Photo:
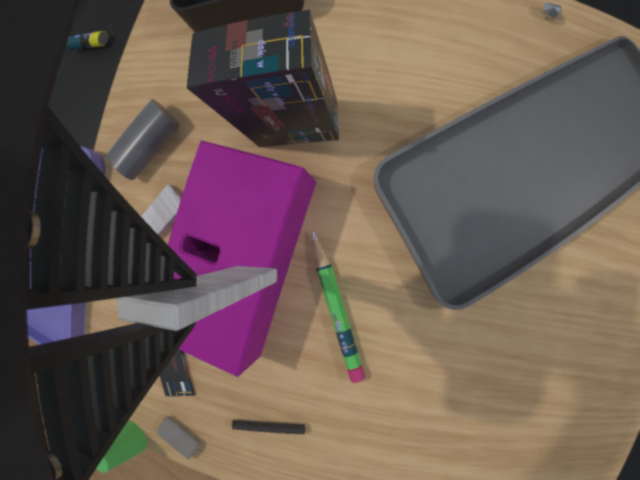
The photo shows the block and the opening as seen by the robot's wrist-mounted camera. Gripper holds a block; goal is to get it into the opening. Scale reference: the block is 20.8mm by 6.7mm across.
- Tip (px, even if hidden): [256, 274]
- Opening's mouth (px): [199, 249]
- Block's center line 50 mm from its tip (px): [206, 291]
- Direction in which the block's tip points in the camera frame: [0.18, -0.03, 0.98]
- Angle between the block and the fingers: 5°
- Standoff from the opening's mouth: 11.9 mm
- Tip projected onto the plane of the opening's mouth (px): [264, 272]
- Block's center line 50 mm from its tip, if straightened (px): [208, 284]
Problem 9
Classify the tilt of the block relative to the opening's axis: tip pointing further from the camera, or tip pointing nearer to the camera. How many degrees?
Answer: Nearer, 1°
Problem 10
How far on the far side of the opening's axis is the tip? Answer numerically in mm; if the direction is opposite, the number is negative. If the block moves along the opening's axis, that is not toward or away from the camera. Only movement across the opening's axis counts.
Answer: -35.8
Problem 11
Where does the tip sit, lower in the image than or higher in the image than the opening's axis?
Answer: Lower
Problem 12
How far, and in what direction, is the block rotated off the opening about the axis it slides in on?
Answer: 16 degrees counterclockwise
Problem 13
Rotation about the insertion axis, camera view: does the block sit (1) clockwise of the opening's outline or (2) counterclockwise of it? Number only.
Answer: 2
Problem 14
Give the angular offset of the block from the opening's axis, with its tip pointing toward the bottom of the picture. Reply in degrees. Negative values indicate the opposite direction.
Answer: -3
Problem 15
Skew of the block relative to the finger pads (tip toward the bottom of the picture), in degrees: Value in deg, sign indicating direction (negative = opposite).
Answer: -5
